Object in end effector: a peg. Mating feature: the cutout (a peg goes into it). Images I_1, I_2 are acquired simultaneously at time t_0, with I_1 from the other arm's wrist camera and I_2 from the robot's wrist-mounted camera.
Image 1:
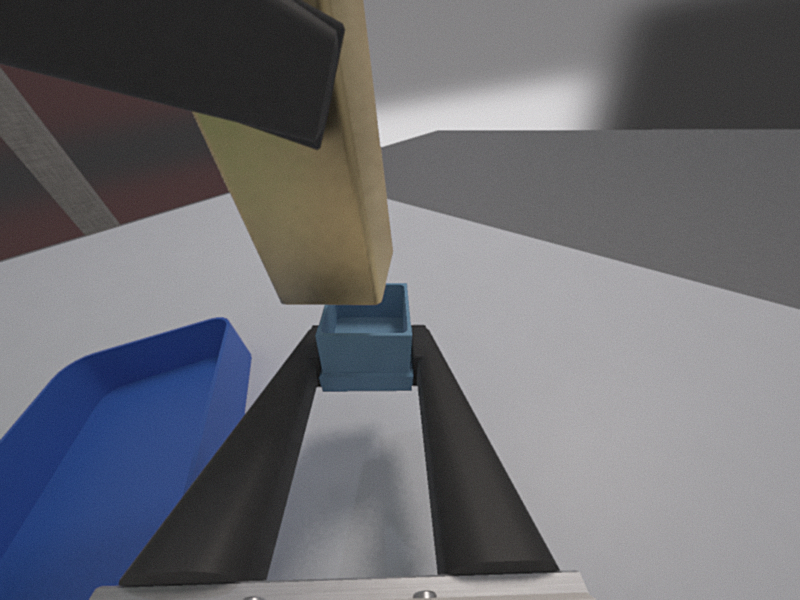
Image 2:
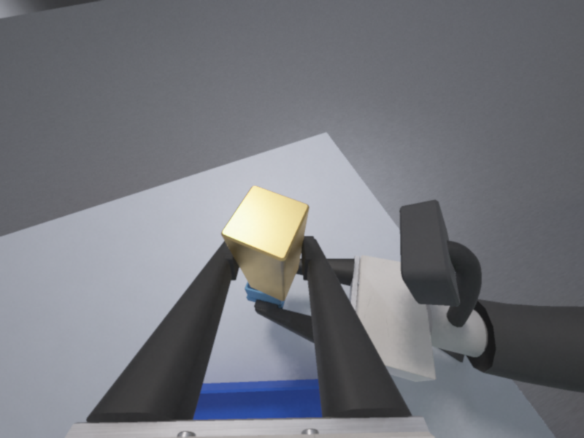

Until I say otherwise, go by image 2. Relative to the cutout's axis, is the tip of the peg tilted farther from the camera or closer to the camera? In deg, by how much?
7° farther
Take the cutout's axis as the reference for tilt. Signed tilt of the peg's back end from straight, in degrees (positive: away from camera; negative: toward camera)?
-7°
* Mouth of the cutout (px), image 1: (366, 306)
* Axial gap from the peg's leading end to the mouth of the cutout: 22 mm
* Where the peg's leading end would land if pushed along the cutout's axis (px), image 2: (275, 285)
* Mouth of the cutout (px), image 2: (268, 275)
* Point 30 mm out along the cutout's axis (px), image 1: (363, 244)
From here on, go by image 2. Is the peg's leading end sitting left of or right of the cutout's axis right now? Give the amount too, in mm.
6 mm right
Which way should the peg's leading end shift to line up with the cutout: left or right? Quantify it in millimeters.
6 mm left
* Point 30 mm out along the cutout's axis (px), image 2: (265, 262)
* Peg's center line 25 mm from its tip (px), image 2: (273, 268)
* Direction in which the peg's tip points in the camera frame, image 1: [0.09, 0.76, 0.64]
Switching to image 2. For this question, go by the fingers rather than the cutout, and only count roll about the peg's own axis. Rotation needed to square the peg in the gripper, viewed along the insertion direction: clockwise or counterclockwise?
Counterclockwise
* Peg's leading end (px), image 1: (342, 276)
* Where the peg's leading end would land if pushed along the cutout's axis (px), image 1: (347, 321)
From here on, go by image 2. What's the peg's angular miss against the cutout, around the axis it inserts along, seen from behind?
8 degrees clockwise
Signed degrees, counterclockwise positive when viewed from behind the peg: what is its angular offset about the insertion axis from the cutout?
-8
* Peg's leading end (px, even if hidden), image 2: (274, 276)
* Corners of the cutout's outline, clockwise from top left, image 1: (333, 284), (404, 284), (408, 332), (319, 333)
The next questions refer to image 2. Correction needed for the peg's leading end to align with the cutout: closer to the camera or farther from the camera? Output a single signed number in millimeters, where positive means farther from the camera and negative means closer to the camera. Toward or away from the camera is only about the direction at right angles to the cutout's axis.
11
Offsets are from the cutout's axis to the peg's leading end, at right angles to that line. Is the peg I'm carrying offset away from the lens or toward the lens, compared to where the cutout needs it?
It's offset toward the lens.
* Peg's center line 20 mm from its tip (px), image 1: (329, 226)
